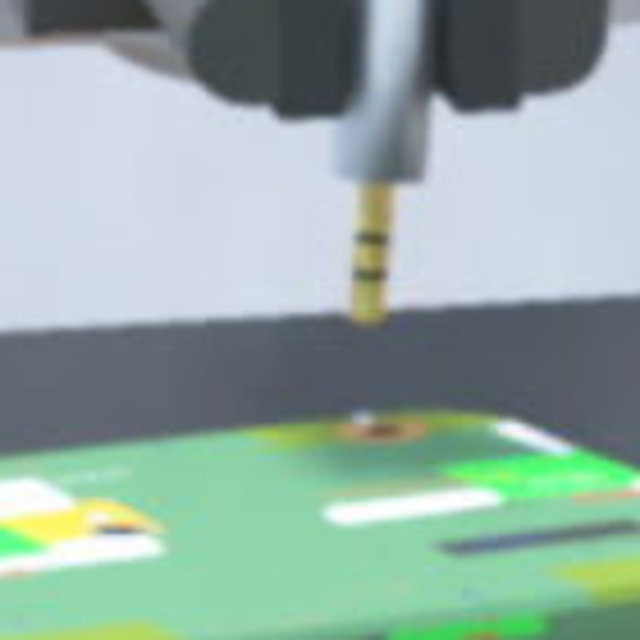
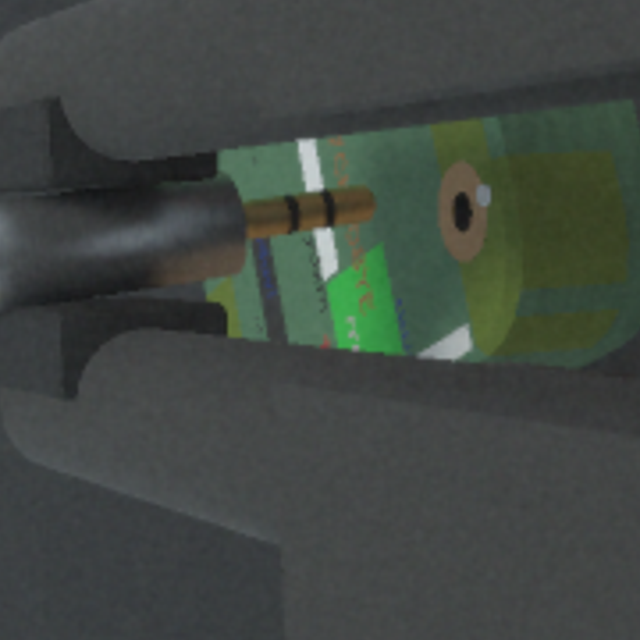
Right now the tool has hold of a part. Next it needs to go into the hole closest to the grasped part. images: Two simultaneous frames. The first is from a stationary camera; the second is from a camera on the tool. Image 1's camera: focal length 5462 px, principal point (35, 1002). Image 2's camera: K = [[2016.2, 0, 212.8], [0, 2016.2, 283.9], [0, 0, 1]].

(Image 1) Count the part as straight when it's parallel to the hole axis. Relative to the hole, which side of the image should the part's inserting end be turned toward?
Right
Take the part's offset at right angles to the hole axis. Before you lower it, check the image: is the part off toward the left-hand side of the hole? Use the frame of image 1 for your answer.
Yes
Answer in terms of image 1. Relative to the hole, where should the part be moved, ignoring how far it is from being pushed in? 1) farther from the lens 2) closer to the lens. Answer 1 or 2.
2
